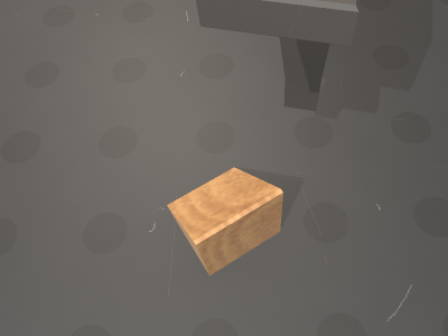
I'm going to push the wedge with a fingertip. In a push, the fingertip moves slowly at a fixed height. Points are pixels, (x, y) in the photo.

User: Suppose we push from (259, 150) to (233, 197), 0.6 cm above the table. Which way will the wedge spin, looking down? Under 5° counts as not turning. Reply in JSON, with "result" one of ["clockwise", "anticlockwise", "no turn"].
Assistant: {"result": "anticlockwise"}
